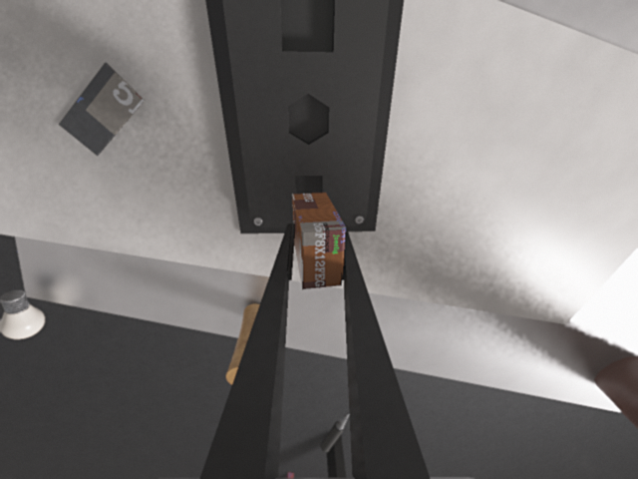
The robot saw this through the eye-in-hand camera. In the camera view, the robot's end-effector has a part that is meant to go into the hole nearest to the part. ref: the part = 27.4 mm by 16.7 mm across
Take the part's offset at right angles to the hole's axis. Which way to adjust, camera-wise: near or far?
Far.
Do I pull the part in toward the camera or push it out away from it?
Push it out away from the camera, 5.6 mm.
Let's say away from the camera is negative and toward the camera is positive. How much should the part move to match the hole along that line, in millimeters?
-5.6 mm
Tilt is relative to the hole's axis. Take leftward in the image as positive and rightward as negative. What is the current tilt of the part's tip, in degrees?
6°
